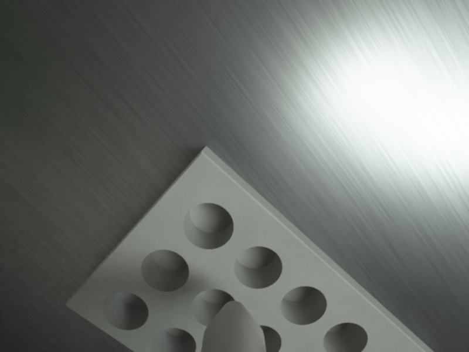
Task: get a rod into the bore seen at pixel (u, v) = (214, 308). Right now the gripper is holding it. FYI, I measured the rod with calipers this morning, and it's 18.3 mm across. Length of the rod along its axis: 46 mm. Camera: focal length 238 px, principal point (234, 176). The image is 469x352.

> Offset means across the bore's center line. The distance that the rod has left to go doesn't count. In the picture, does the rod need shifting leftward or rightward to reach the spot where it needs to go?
It needs shifting leftward.
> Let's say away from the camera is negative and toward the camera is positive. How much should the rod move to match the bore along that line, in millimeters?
-14.7 mm
